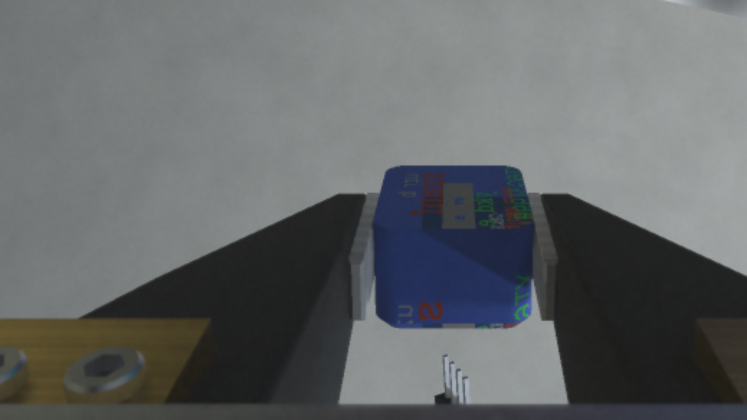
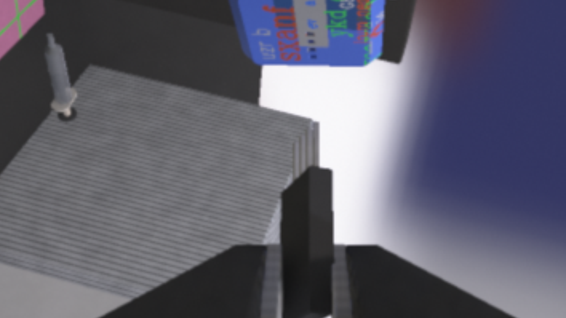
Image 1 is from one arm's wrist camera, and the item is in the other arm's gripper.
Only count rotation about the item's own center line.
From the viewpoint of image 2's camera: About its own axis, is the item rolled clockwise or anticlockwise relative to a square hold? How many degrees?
clockwise, 22 degrees
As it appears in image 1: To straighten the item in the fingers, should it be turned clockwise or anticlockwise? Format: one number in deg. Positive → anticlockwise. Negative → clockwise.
-22
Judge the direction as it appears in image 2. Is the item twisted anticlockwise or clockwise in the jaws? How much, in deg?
clockwise, 22 degrees
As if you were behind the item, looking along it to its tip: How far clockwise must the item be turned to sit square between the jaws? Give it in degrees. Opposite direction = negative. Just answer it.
-22
